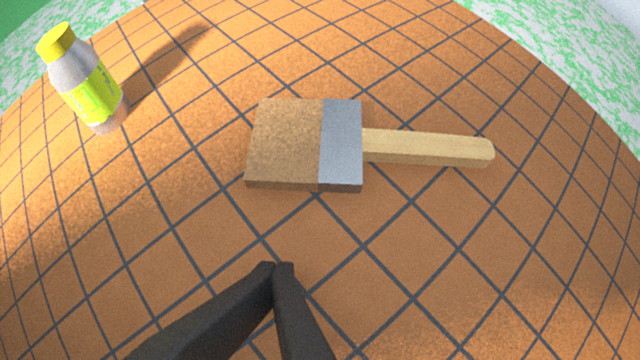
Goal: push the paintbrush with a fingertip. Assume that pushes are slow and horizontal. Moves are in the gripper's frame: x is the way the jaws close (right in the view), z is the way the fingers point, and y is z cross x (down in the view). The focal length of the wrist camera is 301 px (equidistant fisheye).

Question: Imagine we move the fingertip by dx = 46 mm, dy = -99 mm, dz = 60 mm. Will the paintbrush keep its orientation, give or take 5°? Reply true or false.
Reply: false
